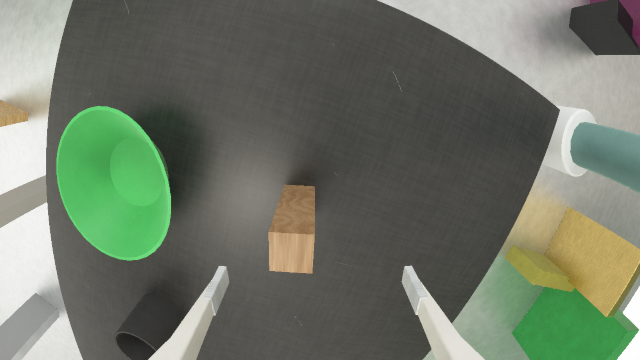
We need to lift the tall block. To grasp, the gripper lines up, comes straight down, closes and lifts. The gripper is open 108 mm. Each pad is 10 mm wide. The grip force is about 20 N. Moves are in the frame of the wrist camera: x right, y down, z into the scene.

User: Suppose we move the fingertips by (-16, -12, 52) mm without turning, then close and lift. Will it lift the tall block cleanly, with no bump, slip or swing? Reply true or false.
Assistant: true

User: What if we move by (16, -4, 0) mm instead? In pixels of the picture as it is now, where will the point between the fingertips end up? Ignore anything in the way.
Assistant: (342, 270)

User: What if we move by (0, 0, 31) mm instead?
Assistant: (316, 262)

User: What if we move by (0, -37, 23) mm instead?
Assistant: (315, 212)

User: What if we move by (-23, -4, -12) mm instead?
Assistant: (274, 277)
